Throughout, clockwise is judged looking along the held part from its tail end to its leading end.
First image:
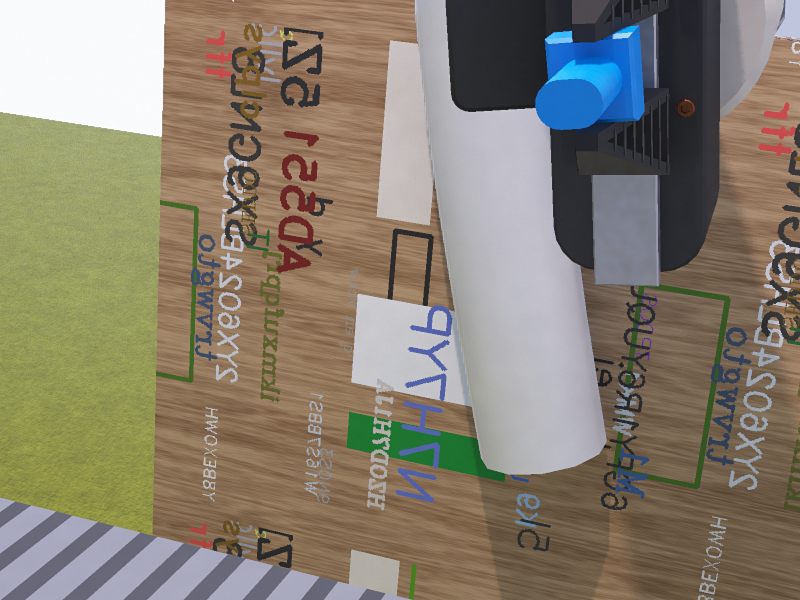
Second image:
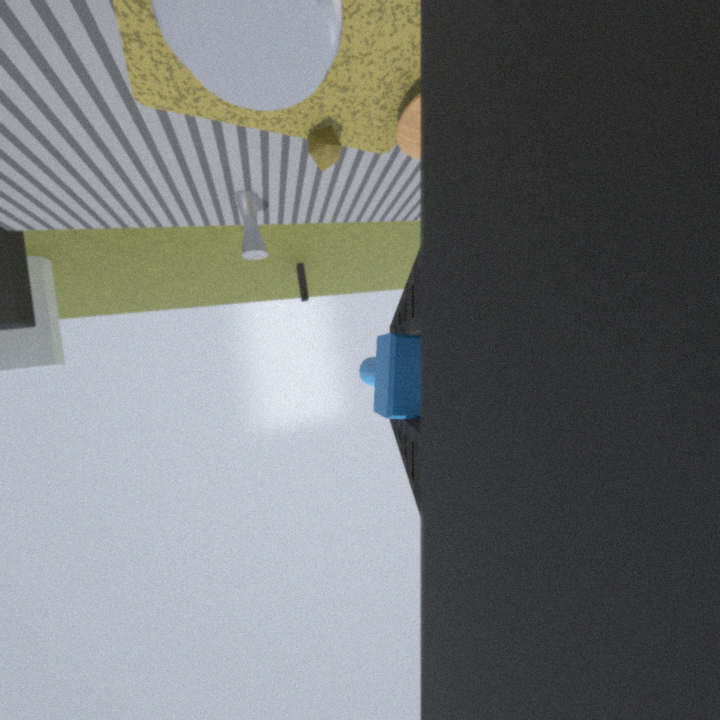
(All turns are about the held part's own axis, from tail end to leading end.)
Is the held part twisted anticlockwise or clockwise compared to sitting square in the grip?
Clockwise

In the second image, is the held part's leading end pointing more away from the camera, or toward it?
Away

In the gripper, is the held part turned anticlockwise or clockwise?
Clockwise
